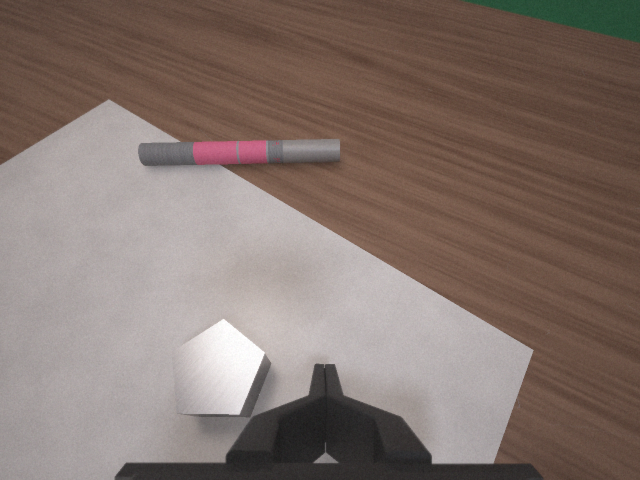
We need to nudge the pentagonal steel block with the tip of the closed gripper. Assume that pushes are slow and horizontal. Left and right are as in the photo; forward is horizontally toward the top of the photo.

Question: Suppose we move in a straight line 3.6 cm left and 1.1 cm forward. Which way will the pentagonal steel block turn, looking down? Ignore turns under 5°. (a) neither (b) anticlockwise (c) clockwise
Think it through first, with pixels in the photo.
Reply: The push goes from (324, 388) to (250, 362).
In the photo, it goes mostly left.
The center of mass is at (222, 372).
The push's line passes above the center of mass.
Pushing left, above the center of mass, turns it counterclockwise.
Answer: b
